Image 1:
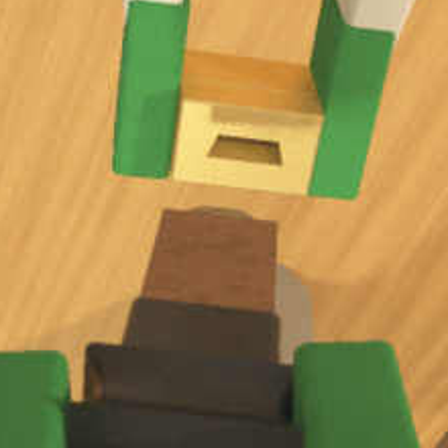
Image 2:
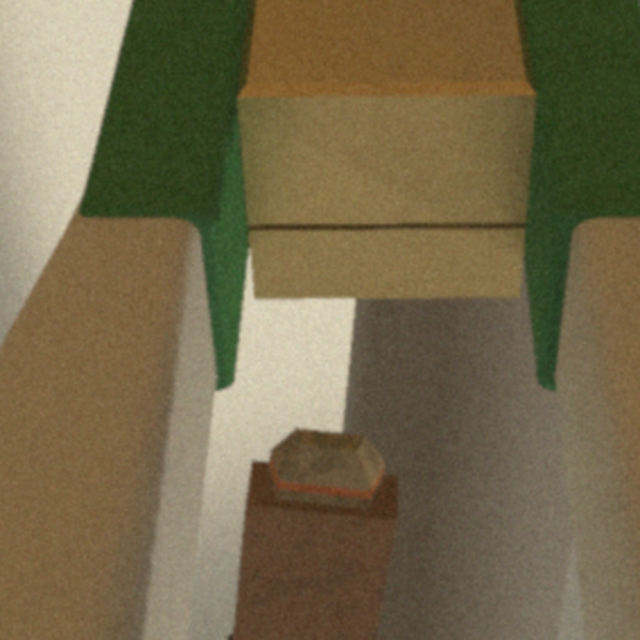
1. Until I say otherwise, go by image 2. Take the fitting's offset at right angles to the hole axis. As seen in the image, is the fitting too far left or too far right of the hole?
Too far left

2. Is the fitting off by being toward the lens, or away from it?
Toward the lens, 1.2 mm.

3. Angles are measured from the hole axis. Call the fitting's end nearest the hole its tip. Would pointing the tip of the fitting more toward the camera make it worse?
No

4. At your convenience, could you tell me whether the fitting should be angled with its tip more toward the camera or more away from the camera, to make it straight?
Toward

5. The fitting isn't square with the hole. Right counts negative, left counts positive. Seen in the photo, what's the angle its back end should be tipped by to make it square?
-7°
